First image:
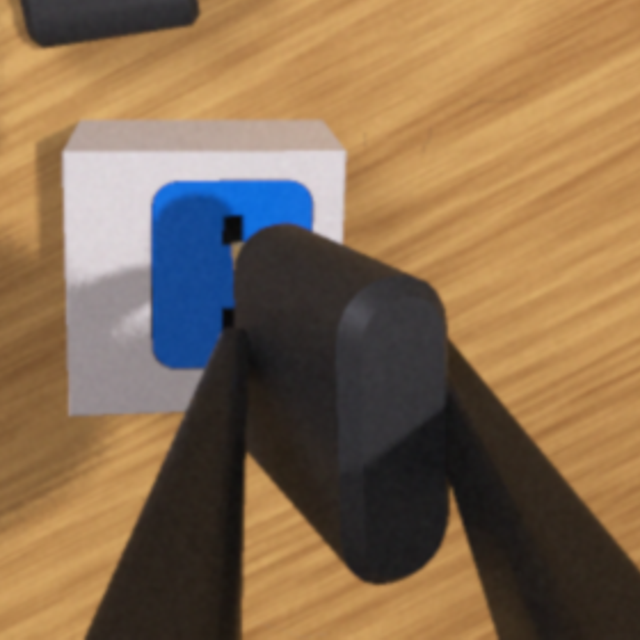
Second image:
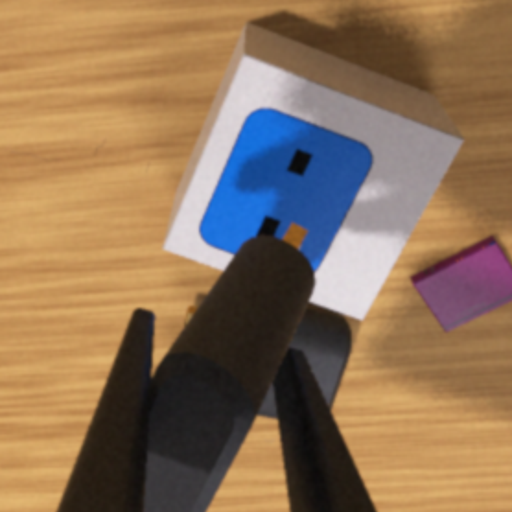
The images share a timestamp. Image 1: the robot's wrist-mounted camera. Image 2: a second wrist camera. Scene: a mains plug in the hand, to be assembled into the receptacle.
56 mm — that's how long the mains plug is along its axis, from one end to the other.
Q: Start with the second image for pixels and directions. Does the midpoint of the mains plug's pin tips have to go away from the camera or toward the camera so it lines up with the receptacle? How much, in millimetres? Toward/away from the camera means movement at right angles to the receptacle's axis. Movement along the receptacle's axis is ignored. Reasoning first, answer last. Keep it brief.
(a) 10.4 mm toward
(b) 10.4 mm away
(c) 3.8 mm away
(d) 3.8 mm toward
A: The second image: tip at [279, 270], receptacle at [283, 196]
The first image: tip at [243, 313], receptacle at [232, 276]
Let g be the gap along the axis, d the offset away from the second image's camera, and s the offset to the right in the second image
s ≈ -2.3 mm
In the second image it looks 17.1 mm out along the axis: 0.49 g + 0.87 d + 0.01 s = 17.1
In the first image it looks 7.3 mm out along the axis: 0.4 g - 0.88 d + 0.27 s = 7.3
Solving: g = 28.2 mm, d = 3.8 mm
=> d
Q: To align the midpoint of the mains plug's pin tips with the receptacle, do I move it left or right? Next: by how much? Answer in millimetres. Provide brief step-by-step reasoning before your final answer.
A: Tip at [279, 270], receptacle at [283, 196]
Gap along the axis ≈ 28.3 mm
Pushed straight in, it lands at [276, 208]
Its miss has a component of 8.3 px left
Scale that way ≈ 3.65 px/mm
Offset = 8.3 / 3.65 = 2.3 mm
=> right, 2.3 mm
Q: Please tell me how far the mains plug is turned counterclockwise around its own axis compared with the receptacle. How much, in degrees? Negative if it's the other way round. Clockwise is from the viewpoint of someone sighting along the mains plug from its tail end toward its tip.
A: +1
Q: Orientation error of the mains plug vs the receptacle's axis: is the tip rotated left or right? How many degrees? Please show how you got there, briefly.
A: Tip at [279, 270]
50 mm back along its center line: [187, 432]
If it were straight, that would be at [287, 450]
The difference has a component of 100.2 px left
At about 5.92 px/mm, that's 100.2 / 5.92 = 16.9 mm
Its tail end leans asin(16.9 / 50) = 20° that way, so its tip points right
=> right, 20 degrees
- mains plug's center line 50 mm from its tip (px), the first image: [382, 420]
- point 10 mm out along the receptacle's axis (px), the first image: [235, 295]
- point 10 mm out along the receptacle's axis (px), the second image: [285, 215]
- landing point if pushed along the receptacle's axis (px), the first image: [234, 258]
